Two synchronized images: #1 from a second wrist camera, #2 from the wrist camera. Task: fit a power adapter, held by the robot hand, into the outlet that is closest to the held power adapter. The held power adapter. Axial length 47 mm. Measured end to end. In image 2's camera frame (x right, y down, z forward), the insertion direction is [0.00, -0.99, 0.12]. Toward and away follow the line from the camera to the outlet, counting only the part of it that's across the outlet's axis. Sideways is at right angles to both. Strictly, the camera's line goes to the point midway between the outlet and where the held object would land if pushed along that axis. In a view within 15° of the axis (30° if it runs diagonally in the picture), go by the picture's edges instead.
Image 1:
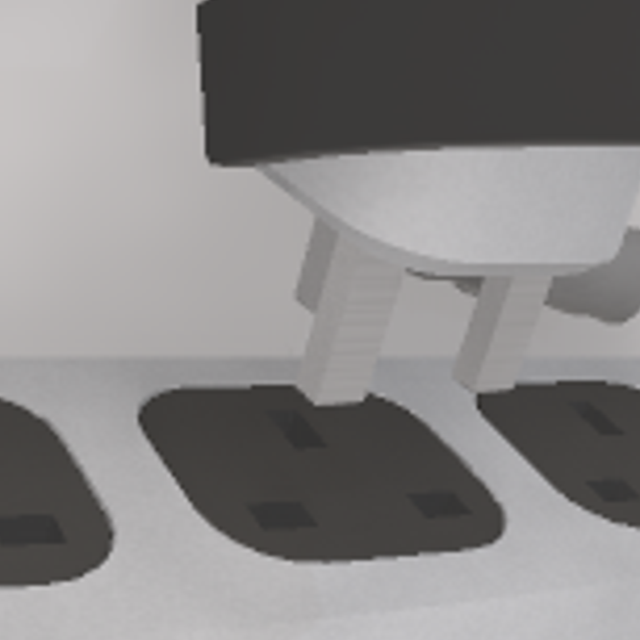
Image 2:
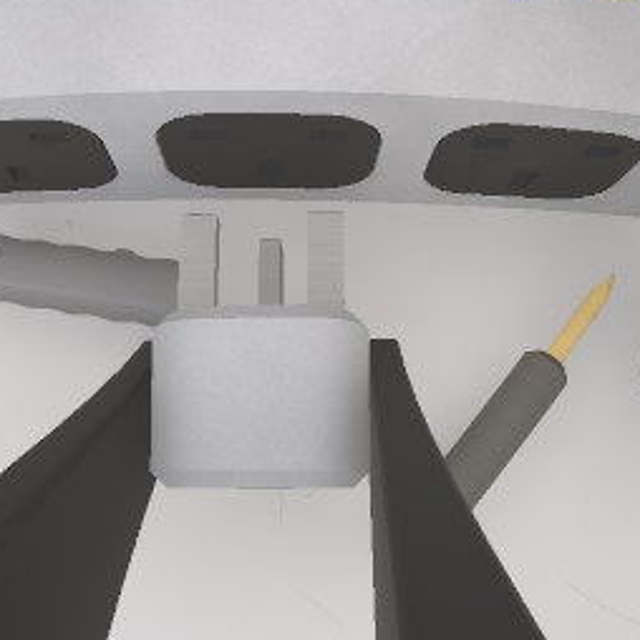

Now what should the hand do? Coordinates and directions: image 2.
Turn the power adapter 4 degrees clockwise, as seen from its rear end. Then guide it straight in.
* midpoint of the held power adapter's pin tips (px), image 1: [359, 347]
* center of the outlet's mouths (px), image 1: [324, 462]
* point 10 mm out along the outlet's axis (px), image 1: [349, 390]
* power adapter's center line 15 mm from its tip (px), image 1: [396, 226]
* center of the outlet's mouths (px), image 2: [269, 155]
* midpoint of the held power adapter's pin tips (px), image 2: [267, 231]
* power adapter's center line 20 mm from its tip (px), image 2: [266, 336]
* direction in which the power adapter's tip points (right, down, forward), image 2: [-0.01, -0.99, 0.12]
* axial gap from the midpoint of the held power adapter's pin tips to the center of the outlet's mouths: 15.5 mm
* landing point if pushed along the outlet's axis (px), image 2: [270, 156]
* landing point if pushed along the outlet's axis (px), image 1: [322, 461]
